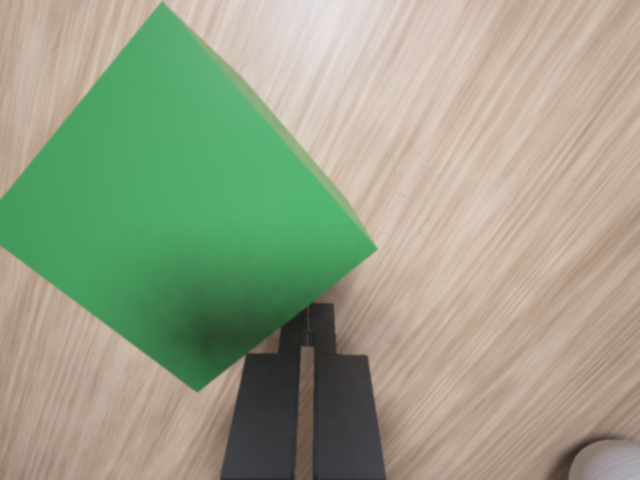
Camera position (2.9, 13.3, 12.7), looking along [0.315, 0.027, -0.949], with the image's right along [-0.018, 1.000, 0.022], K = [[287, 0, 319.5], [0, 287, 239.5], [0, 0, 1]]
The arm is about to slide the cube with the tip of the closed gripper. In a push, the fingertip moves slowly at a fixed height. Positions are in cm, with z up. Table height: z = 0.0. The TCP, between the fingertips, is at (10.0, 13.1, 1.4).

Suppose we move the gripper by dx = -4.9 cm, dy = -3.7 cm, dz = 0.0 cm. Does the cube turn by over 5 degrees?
Yes
